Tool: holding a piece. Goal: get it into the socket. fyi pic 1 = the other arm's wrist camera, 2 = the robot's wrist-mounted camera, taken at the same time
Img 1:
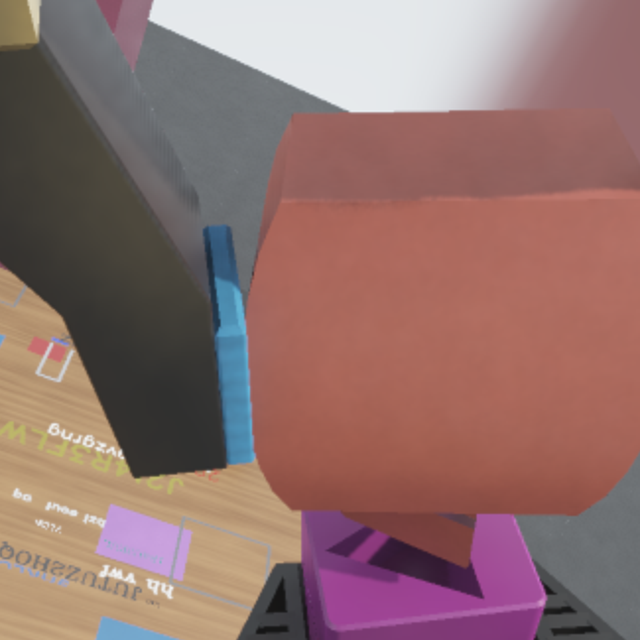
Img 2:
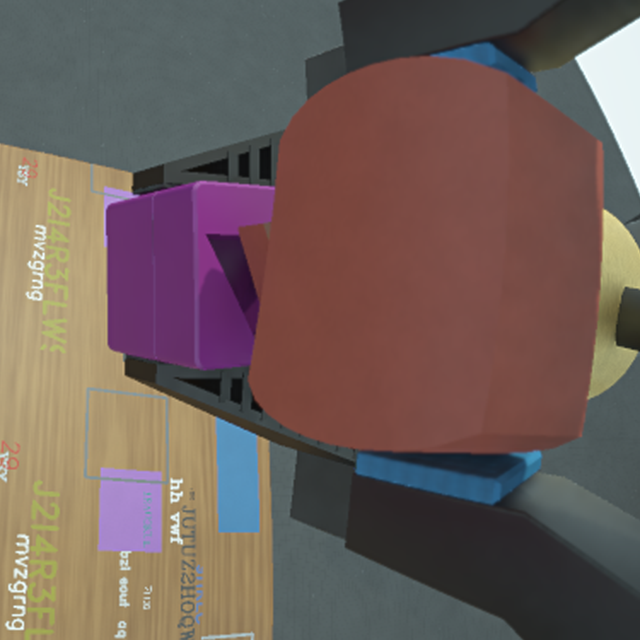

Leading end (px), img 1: [421, 518]
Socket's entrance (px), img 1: [416, 540]
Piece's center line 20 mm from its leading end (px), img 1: [437, 353]
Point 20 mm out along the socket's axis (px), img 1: [436, 394]
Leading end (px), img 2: [279, 273]
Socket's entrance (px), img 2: [261, 274]
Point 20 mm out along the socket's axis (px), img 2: [384, 272]
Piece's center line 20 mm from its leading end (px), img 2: [401, 270]
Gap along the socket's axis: 3.4 mm
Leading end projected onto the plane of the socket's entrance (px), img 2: [261, 273]
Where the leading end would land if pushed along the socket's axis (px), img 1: [418, 540]

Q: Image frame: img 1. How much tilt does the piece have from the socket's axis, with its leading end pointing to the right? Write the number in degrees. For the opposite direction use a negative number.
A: +1

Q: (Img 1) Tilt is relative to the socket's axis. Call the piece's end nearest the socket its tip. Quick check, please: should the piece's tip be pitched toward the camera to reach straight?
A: No

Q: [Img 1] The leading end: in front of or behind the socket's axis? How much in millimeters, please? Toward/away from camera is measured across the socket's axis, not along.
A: 0.1 mm behind

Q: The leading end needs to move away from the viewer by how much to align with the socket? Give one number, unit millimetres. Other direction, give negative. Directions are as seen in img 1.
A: -0.1

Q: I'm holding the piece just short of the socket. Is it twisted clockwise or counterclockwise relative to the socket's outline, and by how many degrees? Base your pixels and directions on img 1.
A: Clockwise, 11 degrees.

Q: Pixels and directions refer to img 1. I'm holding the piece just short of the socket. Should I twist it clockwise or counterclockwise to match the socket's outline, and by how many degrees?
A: Counterclockwise, 11 degrees.
